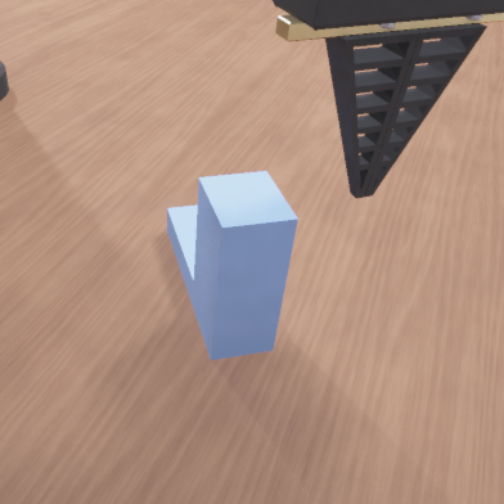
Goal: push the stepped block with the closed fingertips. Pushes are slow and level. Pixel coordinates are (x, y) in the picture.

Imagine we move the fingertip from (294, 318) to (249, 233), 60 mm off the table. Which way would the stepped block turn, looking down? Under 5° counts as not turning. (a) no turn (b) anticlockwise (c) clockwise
a
